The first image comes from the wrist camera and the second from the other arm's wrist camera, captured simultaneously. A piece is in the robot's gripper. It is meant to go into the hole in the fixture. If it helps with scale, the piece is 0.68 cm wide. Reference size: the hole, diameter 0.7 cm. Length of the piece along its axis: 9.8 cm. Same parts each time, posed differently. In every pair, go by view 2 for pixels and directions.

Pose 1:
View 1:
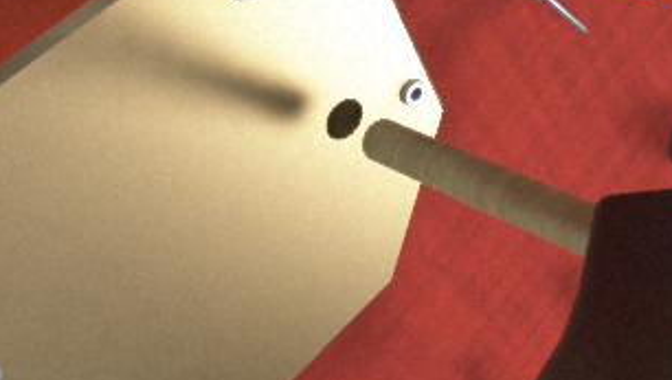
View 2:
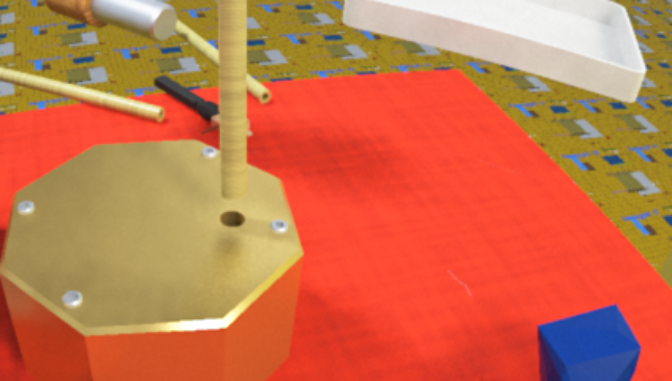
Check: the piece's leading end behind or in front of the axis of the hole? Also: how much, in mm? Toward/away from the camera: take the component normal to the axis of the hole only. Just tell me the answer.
In front, 0.1 mm

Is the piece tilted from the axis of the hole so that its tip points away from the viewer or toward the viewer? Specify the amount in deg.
Toward, 12°

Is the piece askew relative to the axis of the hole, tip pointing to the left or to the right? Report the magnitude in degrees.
Right, 3°

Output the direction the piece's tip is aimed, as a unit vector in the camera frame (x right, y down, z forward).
[0.01, 0.86, 0.50]

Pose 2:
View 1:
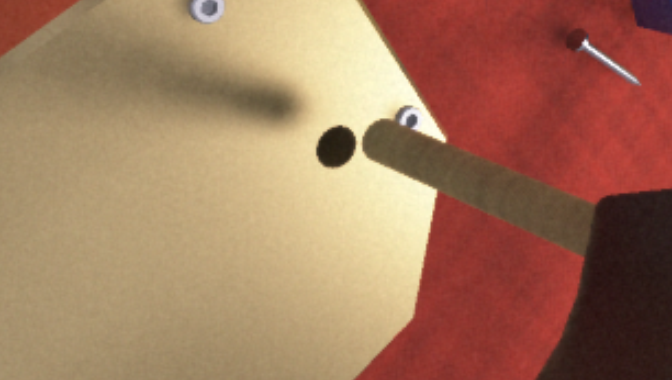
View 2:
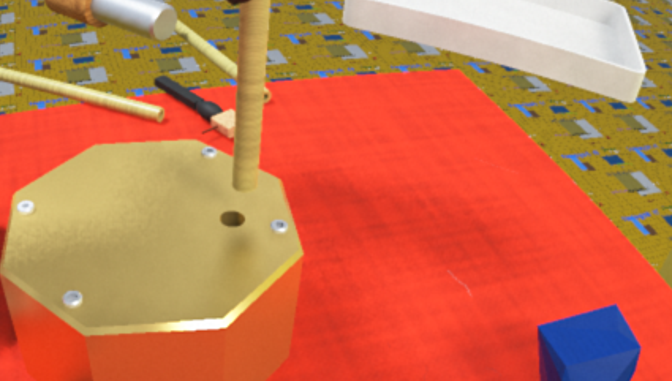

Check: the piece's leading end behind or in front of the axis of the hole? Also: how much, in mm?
Behind, 2.5 mm

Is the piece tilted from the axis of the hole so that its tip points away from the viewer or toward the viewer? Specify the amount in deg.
0°

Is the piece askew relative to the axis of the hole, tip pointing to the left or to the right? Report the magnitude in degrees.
0°

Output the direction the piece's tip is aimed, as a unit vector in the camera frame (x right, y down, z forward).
[-0.04, 0.74, 0.67]

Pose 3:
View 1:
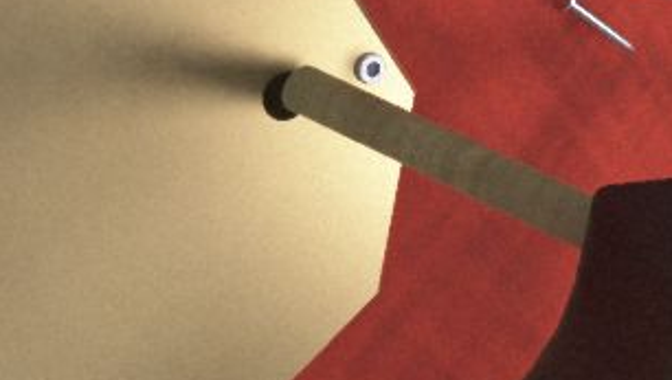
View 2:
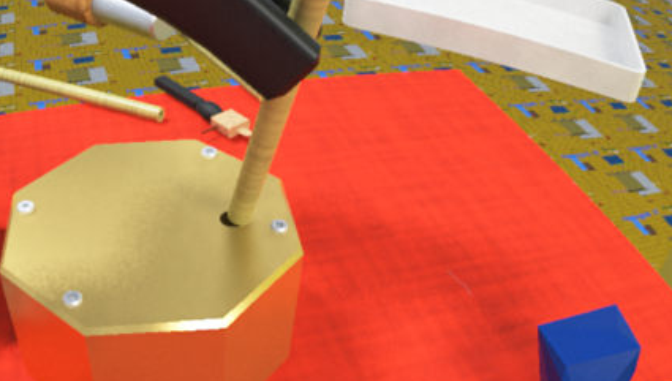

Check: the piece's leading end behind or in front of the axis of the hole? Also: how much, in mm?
Behind, 0.5 mm

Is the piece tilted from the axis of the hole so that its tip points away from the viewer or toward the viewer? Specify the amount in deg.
Away, 16°

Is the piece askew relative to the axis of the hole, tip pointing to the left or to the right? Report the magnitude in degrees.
Left, 9°

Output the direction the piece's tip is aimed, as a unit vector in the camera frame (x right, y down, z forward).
[-0.18, 0.52, 0.84]

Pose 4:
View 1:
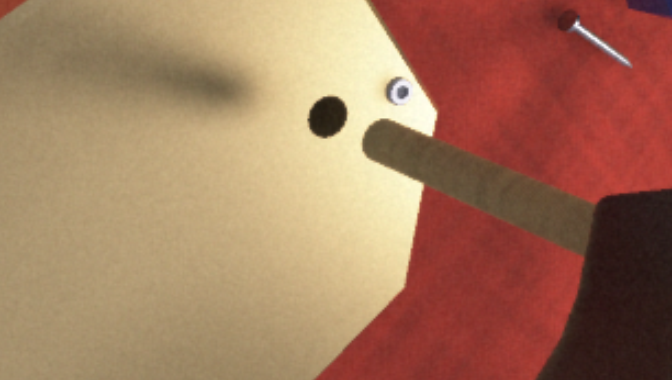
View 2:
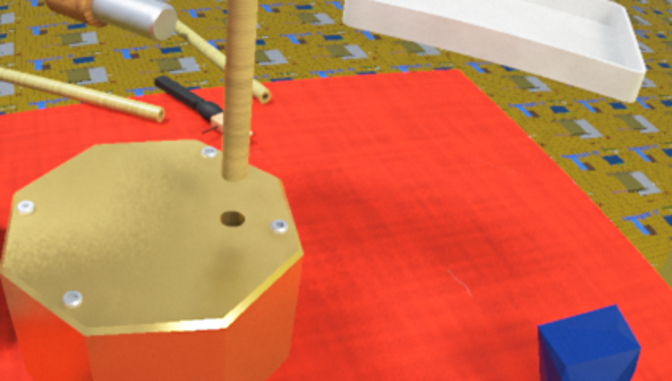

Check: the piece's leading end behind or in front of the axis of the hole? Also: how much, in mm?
0.0 mm

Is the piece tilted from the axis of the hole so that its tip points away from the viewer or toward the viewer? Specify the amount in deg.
0°

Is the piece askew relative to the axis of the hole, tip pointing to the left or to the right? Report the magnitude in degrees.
0°

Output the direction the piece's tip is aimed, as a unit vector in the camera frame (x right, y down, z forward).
[-0.04, 0.74, 0.67]
